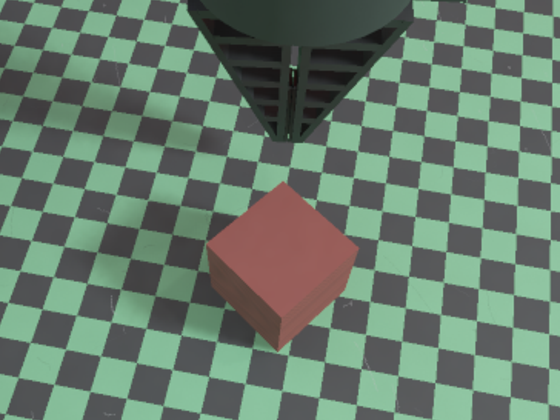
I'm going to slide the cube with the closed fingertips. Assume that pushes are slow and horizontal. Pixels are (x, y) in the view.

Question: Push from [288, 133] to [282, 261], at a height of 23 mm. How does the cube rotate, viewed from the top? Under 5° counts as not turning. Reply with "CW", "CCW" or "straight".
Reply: straight

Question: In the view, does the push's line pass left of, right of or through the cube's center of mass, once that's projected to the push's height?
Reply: Through it

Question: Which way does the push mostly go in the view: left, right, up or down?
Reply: down
